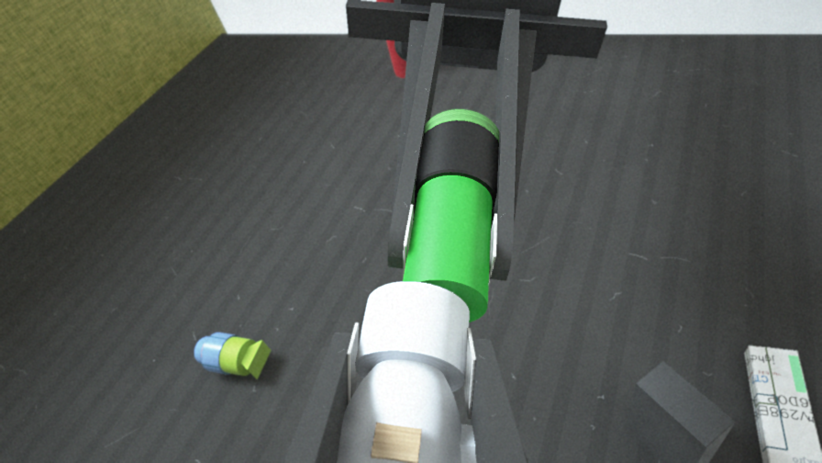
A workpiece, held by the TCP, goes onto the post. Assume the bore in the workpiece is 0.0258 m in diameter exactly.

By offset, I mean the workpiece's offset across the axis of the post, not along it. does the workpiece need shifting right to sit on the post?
yes
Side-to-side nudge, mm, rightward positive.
6.6 mm
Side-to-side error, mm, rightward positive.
-6.6 mm
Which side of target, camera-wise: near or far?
Far.
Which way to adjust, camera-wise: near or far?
Near.
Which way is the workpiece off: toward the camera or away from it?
Away from the camera, 2.4 mm.
